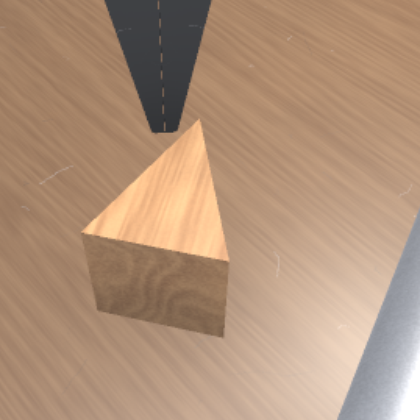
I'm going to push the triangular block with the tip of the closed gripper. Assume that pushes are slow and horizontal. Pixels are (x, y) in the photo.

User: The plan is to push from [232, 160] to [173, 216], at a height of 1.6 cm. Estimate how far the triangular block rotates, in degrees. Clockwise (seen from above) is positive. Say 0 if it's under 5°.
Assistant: -22
